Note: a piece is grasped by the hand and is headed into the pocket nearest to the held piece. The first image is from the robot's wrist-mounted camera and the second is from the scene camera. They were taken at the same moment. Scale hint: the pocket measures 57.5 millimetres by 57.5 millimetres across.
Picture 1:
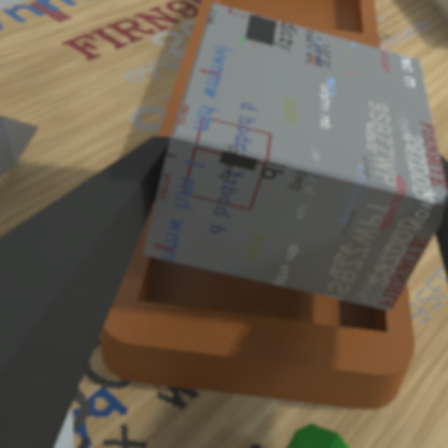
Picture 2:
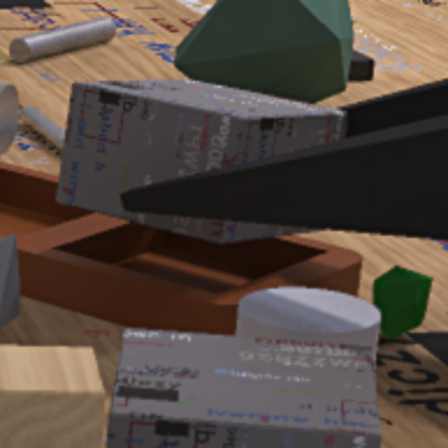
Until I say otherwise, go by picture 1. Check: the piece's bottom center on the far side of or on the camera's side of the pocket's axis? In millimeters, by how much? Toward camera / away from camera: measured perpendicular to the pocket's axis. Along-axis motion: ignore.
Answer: 0 mm

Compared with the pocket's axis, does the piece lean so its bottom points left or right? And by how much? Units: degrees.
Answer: Left, 8 degrees
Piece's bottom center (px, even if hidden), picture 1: [277, 199]
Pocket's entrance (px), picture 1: [272, 227]
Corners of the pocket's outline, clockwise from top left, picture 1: [181, 144], [374, 171], [387, 332], [137, 301]
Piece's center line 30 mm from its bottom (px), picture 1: [311, 105]
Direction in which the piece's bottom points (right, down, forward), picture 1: [-0.28, 0.78, 0.56]
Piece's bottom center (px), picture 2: [192, 217]
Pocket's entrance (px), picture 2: [190, 249]
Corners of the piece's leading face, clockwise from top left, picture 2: [58, 203], [168, 193], [325, 230], [219, 243]
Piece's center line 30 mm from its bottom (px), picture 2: [209, 112]
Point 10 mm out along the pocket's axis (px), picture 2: [193, 216]
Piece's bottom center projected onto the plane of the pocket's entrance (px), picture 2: [190, 249]
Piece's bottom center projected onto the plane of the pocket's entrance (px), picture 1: [272, 226]

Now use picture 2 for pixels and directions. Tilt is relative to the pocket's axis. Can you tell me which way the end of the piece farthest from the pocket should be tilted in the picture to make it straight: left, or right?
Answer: Left

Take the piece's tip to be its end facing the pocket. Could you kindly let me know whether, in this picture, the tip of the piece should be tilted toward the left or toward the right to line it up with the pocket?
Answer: The tip should be tilted toward the right.
